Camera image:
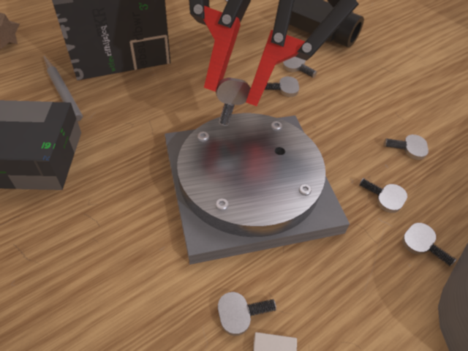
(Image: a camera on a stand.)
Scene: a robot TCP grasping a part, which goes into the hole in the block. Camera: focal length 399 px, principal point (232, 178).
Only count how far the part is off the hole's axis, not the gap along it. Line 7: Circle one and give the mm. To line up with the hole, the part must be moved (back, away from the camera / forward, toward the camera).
Forward, toward the camera, 6.6 mm
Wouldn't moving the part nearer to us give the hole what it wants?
Yes
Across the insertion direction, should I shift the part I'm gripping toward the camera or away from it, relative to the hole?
I should shift it toward the camera.
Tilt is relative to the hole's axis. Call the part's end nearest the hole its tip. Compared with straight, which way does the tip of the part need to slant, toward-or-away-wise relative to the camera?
Away from the camera
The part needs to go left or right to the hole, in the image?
Right
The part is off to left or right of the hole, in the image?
Left
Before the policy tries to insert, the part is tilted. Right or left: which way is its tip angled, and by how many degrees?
Left, 11.8 degrees
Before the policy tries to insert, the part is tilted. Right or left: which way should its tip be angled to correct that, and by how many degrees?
Right, 11.8 degrees
